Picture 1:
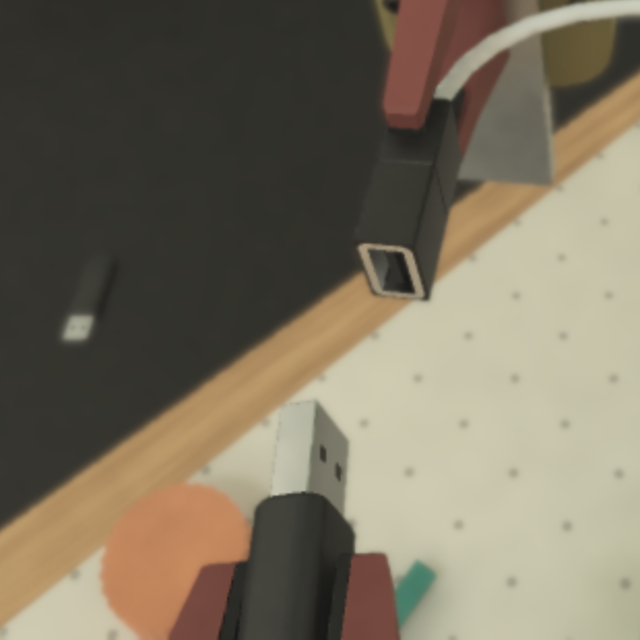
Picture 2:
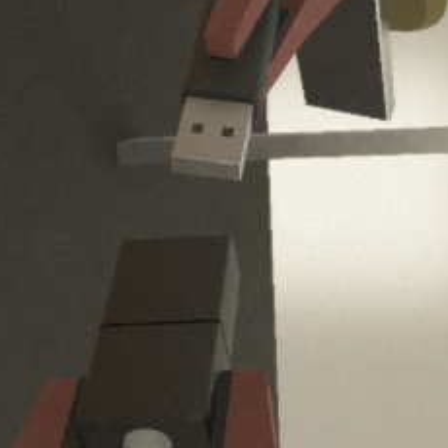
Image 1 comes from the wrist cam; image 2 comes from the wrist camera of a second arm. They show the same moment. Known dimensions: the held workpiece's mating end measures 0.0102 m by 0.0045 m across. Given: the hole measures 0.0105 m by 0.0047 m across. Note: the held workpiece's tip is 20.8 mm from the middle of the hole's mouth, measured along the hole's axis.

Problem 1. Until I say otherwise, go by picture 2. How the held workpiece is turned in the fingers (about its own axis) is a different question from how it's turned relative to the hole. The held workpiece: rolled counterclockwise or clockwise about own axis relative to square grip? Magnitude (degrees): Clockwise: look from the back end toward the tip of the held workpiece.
10° counterclockwise
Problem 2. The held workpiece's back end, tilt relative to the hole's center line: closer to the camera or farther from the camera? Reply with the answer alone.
Closer
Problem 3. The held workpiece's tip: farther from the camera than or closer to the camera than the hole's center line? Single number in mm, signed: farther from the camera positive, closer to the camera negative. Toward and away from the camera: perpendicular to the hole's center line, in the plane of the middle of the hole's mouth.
+4.2
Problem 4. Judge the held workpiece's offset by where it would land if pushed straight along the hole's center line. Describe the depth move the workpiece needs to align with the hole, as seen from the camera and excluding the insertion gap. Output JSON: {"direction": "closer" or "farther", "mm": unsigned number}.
{"direction": "closer", "mm": 4.2}
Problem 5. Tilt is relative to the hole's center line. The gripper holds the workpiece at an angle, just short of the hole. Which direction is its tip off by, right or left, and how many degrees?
Left, 2 degrees
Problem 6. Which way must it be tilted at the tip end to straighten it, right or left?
right
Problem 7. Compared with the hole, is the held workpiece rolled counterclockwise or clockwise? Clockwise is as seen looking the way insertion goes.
Counterclockwise
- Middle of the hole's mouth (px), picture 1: (392, 271)
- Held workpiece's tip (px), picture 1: (316, 422)
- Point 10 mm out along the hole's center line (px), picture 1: (373, 342)
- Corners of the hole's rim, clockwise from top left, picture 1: (366, 248), (403, 251), (416, 294), (382, 290)
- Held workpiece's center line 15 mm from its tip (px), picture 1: (303, 552)
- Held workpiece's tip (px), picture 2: (206, 168)
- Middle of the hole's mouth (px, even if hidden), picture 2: (181, 260)
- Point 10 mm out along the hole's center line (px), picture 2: (191, 201)
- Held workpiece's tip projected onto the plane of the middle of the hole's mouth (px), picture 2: (186, 283)
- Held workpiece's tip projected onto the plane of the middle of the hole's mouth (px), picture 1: (360, 269)
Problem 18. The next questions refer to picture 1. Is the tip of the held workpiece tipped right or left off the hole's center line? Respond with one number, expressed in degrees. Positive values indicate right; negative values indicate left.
-9
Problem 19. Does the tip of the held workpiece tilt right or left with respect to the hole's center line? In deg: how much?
9° left
